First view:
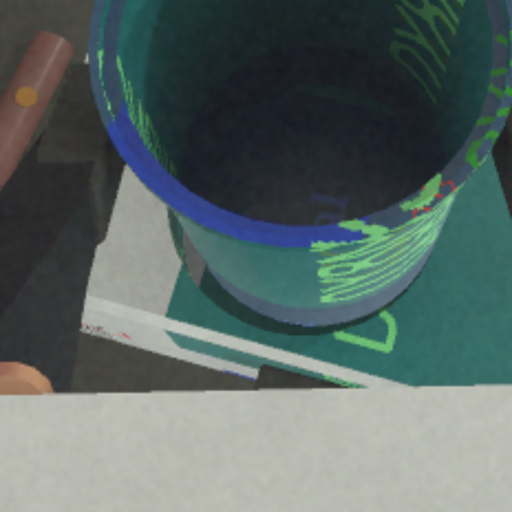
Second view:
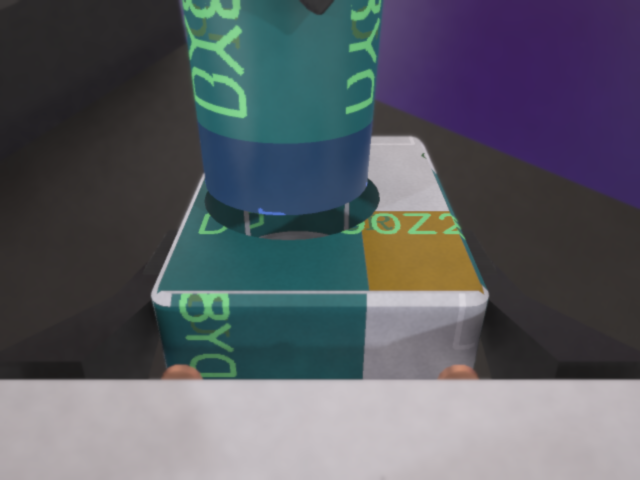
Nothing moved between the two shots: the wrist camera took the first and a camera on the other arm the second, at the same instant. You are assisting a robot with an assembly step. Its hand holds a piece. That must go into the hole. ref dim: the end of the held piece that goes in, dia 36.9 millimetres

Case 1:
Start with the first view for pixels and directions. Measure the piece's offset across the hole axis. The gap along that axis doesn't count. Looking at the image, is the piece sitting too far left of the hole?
No
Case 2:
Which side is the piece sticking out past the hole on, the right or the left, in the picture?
right
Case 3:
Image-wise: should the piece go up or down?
Up
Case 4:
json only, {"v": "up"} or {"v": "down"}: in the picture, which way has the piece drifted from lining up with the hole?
{"v": "down"}
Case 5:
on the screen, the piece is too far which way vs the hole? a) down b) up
a
